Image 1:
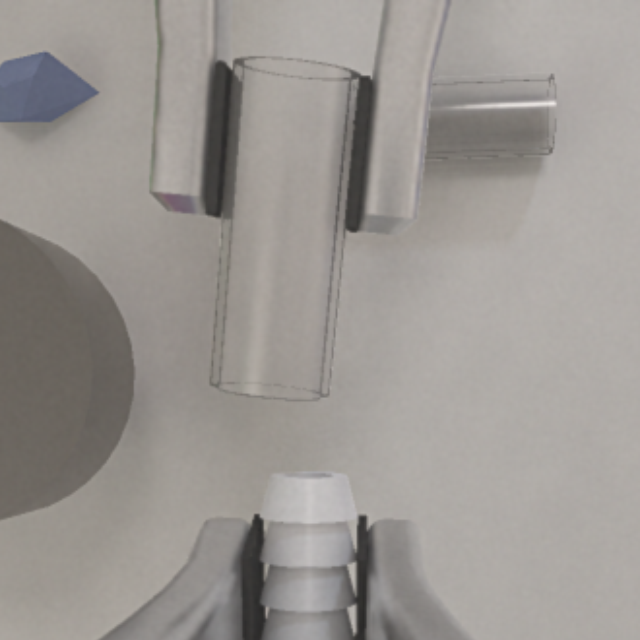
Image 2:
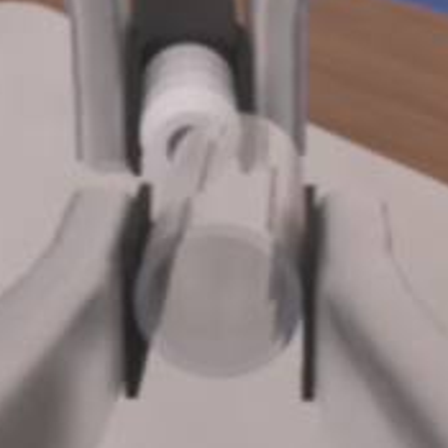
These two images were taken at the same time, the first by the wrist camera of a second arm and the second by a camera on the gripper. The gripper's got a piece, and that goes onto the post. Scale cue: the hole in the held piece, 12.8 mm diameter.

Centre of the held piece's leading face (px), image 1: (269, 391)
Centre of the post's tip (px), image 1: (308, 475)
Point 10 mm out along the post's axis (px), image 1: (309, 395)
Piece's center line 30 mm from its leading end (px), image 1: (291, 139)
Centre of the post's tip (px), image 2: (191, 149)
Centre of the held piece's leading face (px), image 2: (237, 177)
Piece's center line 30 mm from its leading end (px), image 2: (223, 271)
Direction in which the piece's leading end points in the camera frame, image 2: [0.02, -0.32, 0.95]
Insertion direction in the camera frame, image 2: [-0.07, -0.40, 0.91]
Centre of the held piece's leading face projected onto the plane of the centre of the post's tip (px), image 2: (232, 143)
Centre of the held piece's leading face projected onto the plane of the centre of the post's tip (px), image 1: (269, 475)

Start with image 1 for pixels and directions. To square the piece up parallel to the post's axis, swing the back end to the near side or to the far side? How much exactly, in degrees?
Far side, 5 degrees

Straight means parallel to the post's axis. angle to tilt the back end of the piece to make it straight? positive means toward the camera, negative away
-5°

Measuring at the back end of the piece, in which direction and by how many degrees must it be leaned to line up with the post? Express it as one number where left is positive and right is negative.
+5°

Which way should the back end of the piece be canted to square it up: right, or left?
It should be canted left.

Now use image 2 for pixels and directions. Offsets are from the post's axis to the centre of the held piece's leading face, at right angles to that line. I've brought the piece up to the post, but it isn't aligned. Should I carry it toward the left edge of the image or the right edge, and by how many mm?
The left edge, 4.9 mm

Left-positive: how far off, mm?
-4.9 mm
